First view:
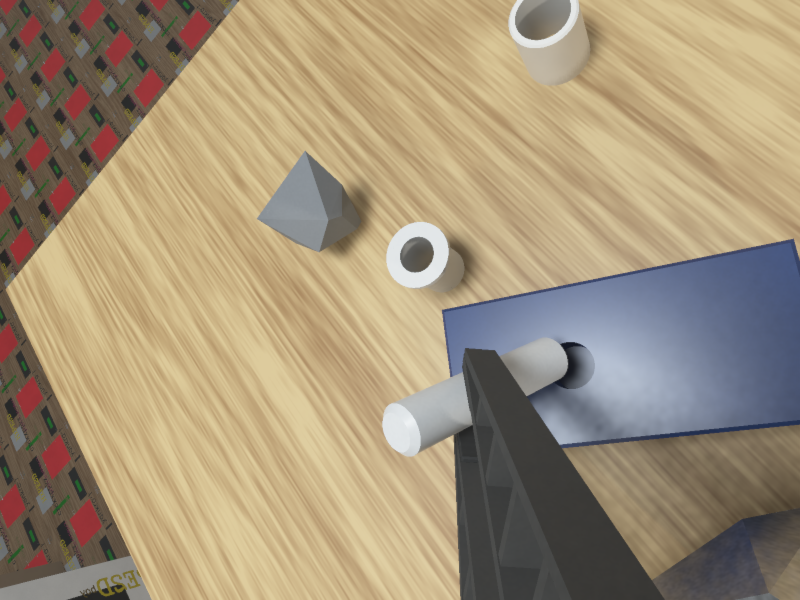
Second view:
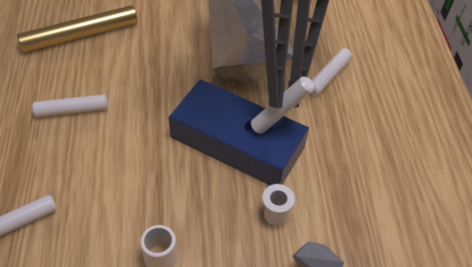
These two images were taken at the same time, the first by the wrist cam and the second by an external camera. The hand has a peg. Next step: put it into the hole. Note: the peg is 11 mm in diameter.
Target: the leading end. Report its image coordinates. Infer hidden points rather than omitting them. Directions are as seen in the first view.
(552, 357)
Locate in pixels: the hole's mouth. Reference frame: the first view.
(570, 365)
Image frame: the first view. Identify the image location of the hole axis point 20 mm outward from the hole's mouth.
(555, 358)
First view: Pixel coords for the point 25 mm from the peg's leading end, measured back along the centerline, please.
(486, 388)
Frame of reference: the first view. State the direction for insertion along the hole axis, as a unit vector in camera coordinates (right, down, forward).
[0.42, 0.17, 0.89]
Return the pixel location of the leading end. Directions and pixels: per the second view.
(256, 127)
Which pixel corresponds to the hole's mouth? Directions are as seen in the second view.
(253, 127)
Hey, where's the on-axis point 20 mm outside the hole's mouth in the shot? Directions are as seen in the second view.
(255, 107)
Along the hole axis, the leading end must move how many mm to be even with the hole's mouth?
4.3 mm
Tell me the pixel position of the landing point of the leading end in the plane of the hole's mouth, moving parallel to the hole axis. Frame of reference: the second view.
(256, 131)
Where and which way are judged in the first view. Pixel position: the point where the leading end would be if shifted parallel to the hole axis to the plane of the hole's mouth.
(555, 358)
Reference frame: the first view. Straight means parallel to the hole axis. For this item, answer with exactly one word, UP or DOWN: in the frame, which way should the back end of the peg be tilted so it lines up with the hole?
UP
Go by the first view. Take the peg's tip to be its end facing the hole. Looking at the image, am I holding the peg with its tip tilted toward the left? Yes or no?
No
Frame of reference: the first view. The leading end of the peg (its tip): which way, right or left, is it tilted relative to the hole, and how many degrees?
Right, 26°
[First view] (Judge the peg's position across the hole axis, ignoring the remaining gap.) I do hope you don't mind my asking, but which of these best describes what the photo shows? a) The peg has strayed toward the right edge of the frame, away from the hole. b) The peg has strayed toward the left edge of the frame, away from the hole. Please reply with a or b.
b
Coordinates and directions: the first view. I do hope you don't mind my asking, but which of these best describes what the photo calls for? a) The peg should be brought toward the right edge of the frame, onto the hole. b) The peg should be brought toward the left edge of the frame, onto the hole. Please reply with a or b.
a
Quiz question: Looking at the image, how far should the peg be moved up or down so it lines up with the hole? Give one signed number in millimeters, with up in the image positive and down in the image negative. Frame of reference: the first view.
-1.8 mm
